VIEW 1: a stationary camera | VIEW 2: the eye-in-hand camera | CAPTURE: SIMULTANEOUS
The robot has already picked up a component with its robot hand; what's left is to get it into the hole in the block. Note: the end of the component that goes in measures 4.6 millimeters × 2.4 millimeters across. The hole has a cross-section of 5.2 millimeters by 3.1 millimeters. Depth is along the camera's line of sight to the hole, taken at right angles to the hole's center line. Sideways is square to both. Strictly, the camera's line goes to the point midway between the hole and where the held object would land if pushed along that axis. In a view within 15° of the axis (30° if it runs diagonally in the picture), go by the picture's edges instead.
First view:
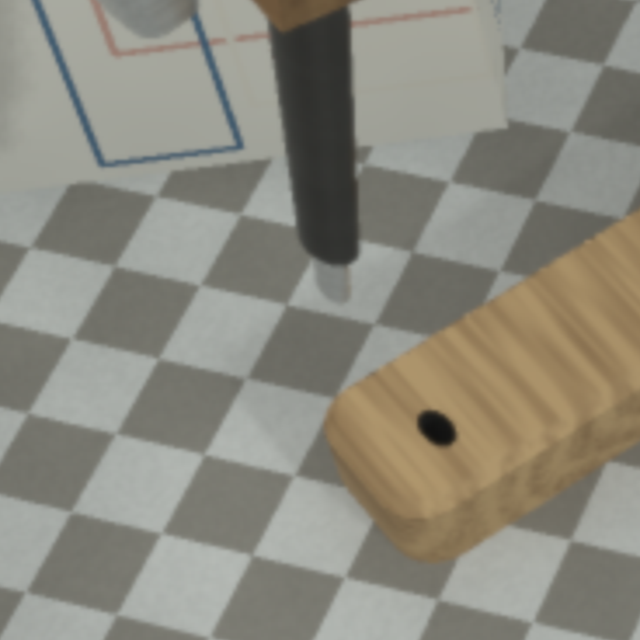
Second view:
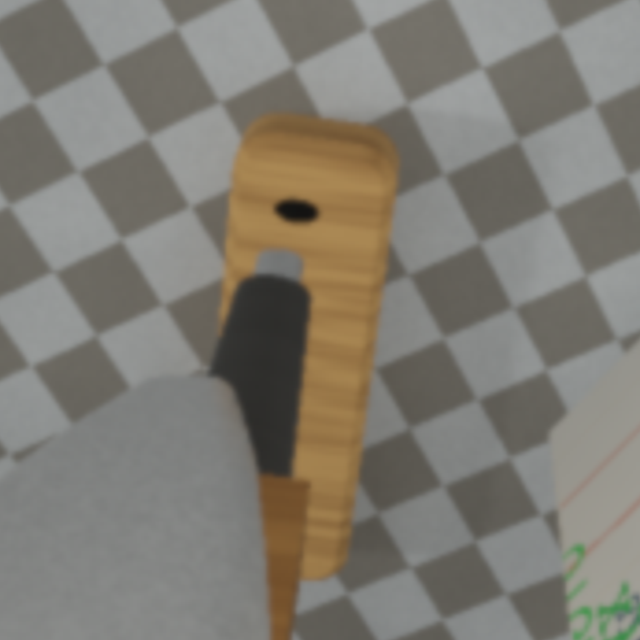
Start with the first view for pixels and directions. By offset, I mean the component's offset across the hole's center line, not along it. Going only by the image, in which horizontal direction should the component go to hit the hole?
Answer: Rightward

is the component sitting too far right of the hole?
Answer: no

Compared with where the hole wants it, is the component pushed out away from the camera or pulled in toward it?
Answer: Pulled in

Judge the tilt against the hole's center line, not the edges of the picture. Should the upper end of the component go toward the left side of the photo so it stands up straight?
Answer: Yes

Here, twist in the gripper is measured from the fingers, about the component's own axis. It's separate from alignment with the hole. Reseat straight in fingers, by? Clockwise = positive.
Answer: -8°

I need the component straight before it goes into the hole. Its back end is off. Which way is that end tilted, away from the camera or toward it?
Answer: Away from the camera.

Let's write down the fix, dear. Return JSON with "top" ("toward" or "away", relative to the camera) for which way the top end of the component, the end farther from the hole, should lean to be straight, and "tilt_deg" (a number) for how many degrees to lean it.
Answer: {"top": "toward", "tilt_deg": 3}

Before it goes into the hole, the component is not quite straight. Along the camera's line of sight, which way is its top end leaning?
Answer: Away from the camera
